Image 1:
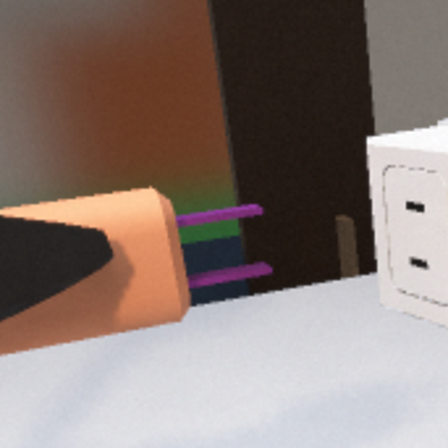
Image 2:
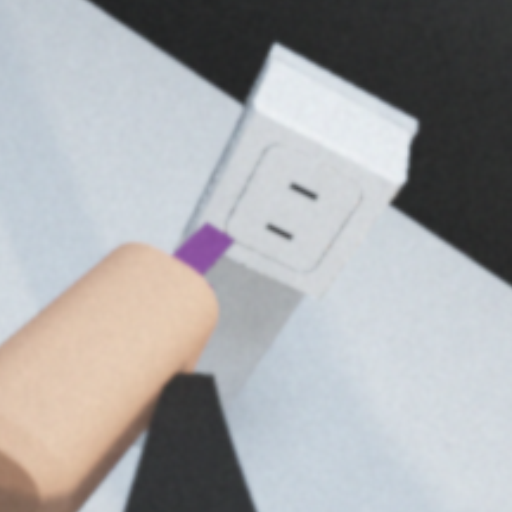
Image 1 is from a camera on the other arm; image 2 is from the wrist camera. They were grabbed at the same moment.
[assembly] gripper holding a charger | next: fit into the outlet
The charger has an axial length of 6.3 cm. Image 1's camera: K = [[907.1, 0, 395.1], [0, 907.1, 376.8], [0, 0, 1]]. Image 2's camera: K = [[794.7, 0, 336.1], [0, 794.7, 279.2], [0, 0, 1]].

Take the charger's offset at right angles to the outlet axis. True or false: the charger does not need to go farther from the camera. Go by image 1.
True
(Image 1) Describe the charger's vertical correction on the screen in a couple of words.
Move it down
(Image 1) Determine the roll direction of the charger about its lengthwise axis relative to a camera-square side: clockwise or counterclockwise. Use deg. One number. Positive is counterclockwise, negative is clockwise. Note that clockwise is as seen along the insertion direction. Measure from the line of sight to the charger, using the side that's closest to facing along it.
-9
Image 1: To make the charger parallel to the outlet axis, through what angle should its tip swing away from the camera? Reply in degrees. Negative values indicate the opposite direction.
14
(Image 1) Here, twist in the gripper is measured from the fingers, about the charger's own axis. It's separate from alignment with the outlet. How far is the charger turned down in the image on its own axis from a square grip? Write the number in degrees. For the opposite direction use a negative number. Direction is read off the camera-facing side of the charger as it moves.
24
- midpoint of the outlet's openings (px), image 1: (416, 235)
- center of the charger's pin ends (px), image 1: (264, 238)
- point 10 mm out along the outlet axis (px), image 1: (379, 244)
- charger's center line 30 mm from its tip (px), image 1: (121, 262)
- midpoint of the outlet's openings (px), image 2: (291, 212)
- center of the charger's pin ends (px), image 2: (209, 256)
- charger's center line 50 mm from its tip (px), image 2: (43, 428)
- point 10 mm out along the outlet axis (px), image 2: (283, 237)
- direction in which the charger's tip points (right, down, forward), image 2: [0.33, -0.50, 0.80]
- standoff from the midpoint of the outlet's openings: 30.6 mm
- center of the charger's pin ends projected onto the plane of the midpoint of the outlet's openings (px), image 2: (243, 173)
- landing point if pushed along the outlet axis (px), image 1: (381, 212)
